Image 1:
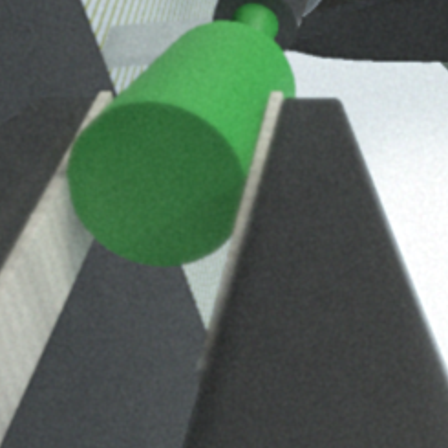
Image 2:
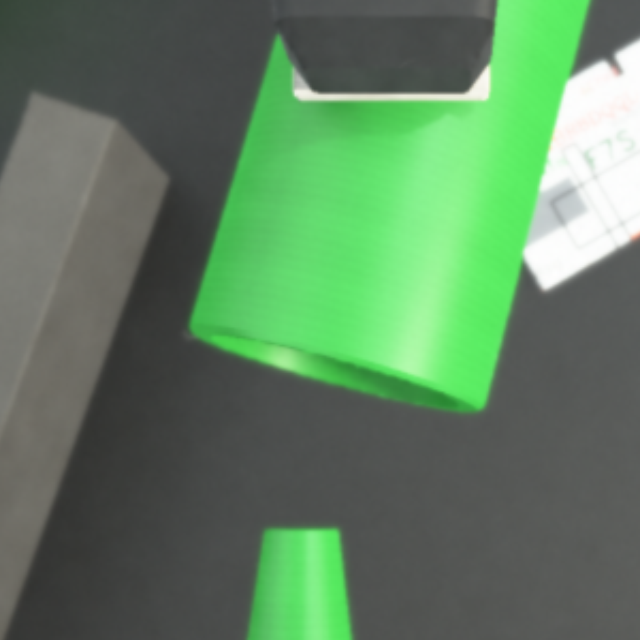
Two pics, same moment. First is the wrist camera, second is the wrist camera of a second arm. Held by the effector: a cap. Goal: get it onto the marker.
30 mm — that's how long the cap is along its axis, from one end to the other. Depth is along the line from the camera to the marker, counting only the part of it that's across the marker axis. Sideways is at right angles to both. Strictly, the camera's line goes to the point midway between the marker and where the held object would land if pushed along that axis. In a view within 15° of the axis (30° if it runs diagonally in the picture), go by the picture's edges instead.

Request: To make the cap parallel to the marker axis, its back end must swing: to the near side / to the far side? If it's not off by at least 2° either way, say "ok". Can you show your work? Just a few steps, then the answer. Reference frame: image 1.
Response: Leading end at (228, 86)
20 mm back along its center line: (184, 147)
If it were straight, that would be at (193, 188)
The difference has a component of 31.9 px to the near side
At about 7.0 px/mm, that's 31.9 / 7.0 = 4.6 mm
Its back end leans asin(4.6 / 20) = 13° that way, so its leading end points to the far side
Answer: far side
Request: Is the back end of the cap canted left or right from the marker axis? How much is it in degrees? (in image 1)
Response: 7° left
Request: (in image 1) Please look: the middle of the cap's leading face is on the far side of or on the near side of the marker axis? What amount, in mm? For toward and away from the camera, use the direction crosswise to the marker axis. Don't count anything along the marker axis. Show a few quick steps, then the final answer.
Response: Image 1: leading end at (228, 86), marker at (242, 61)
Image 2: leading end at (336, 373), marker at (301, 529)
Let g be the gap along the axis, d the offset away from image 1's camera, and s the offset to the right in image 1
s ≈ -0.7 mm
In image 1 it looks 3.6 mm out along the axis: 0.56 g + 0.83 d = 3.6
In image 2 it looks 9.0 mm out along the axis: 1.0 g + 0.02 d - 0.03 s = 9.0
Solving: g = 9.0 mm, d = -1.7 mm
Answer: 1.7 mm to the near side
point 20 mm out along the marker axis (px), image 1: (212, 151)
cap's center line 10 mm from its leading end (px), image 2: (381, 211)
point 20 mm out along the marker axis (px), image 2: (307, 189)
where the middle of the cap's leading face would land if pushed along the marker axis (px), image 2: (334, 529)
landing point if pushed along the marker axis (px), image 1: (241, 50)
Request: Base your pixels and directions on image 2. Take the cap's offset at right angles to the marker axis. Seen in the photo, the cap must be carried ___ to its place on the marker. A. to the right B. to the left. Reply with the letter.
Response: B
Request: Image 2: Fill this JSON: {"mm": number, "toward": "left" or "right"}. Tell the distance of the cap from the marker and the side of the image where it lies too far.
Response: {"mm": 1.9, "toward": "right"}
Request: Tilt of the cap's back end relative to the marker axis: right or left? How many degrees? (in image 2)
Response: 15° right
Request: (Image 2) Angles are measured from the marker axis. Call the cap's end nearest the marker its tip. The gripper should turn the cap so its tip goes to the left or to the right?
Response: So the tip goes to the right.
